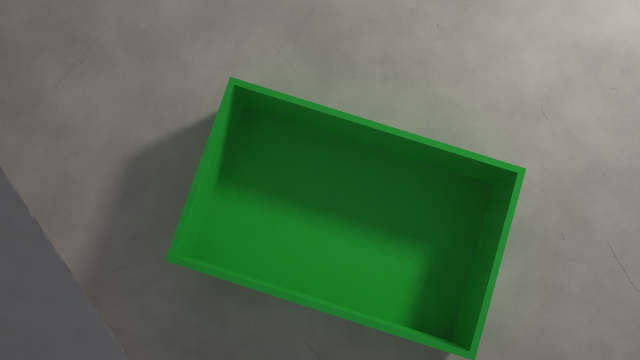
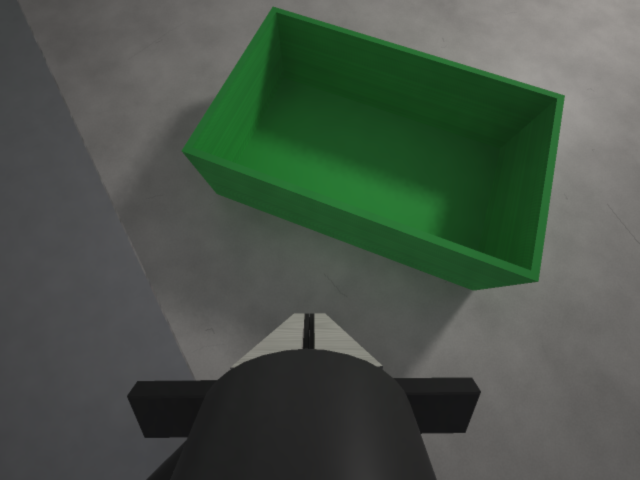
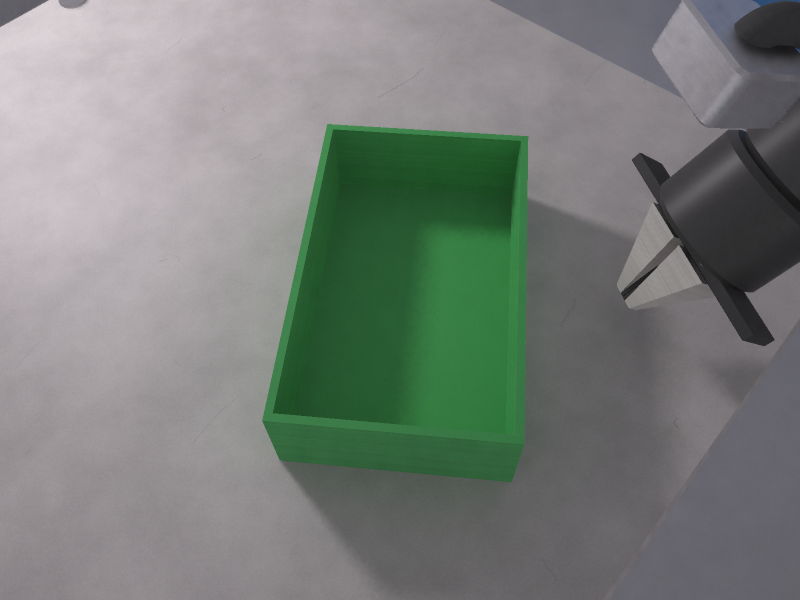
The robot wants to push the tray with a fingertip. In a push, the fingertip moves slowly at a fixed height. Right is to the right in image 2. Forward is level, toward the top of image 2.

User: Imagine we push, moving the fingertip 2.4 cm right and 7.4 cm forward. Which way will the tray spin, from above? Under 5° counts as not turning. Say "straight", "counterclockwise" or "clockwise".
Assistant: straight

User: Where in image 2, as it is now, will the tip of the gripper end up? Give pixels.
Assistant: [351, 184]
